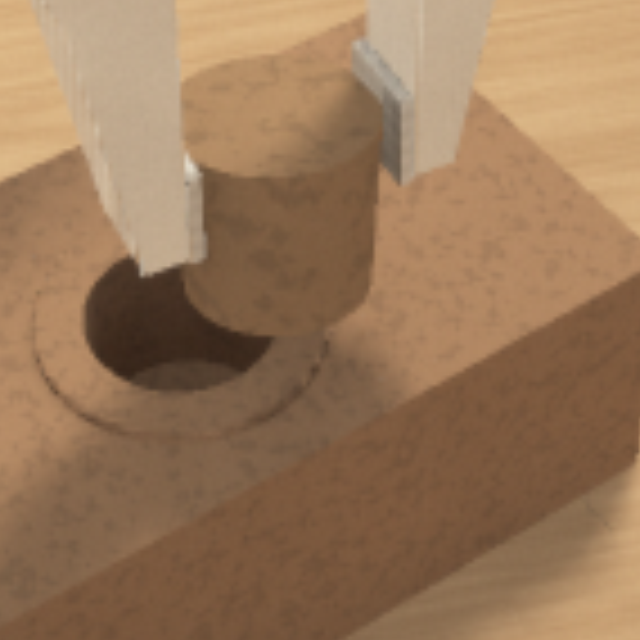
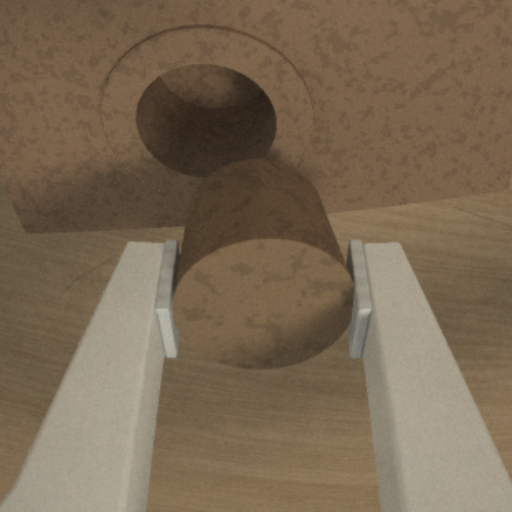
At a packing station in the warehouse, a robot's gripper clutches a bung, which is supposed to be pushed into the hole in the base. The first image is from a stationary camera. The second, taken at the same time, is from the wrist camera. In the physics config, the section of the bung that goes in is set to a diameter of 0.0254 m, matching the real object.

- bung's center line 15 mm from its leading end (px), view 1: (274, 176)
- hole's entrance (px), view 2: (205, 124)
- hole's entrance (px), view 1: (180, 314)
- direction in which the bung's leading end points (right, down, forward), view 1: [0.05, 0.89, 0.45]
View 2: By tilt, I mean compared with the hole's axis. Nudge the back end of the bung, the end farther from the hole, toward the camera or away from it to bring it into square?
Away from it
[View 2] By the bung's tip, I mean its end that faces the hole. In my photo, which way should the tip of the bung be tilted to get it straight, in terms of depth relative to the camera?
Toward the camera
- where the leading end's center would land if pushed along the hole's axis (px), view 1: (279, 346)
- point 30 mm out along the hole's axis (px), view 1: (170, 149)
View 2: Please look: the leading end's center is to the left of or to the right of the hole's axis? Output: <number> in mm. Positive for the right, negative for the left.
+10
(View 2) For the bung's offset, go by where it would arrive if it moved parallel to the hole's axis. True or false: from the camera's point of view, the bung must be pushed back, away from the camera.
False
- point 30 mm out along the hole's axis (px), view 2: (190, 243)
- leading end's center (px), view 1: (277, 275)
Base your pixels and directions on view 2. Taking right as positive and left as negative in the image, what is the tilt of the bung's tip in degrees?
-3°
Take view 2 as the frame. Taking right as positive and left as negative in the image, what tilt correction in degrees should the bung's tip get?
3°
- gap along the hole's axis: 13 mm
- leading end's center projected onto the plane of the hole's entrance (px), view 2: (256, 169)
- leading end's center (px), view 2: (255, 216)
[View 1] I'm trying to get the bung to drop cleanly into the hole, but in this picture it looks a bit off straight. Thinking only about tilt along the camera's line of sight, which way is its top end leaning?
Away from the camera
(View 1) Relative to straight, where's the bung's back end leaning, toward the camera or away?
It's leaning away from the camera.
